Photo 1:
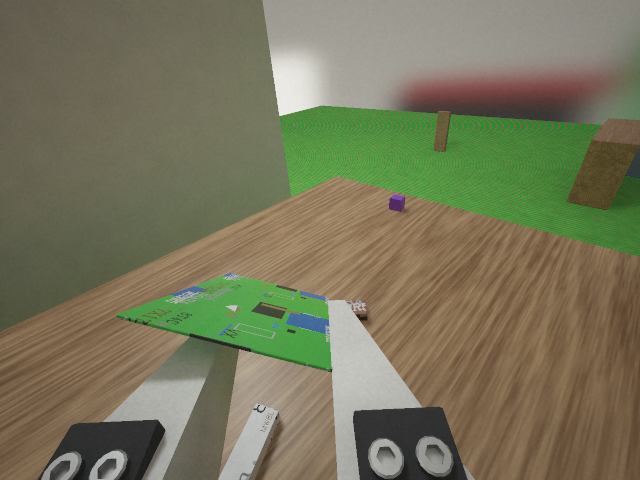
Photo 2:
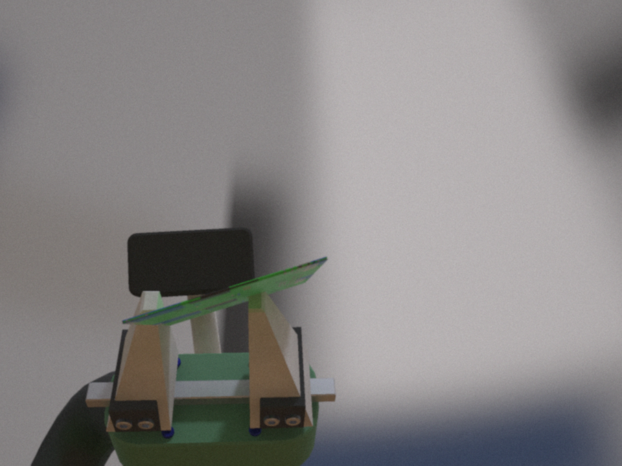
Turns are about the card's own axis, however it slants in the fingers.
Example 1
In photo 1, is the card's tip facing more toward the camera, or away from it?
away
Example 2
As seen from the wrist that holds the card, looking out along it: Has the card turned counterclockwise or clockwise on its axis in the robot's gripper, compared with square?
clockwise
